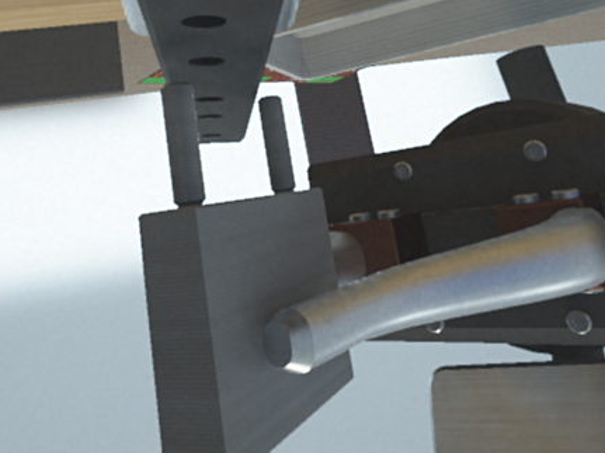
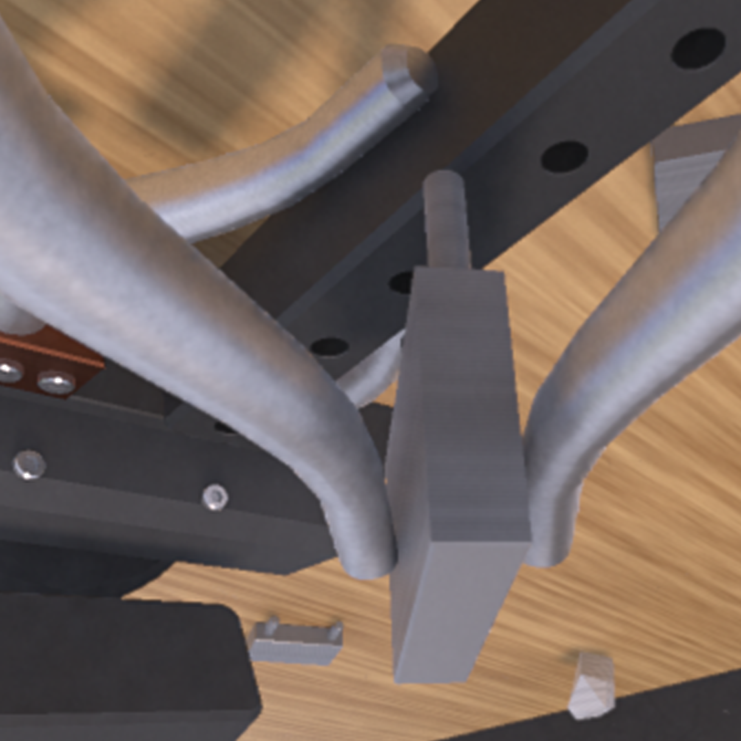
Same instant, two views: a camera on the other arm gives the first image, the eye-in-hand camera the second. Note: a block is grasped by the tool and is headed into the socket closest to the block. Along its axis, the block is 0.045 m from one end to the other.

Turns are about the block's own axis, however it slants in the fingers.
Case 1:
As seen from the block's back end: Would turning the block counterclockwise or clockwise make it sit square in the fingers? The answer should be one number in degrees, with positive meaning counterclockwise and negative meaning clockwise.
9.5

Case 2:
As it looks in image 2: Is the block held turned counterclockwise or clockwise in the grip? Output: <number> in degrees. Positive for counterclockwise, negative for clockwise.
-9.5
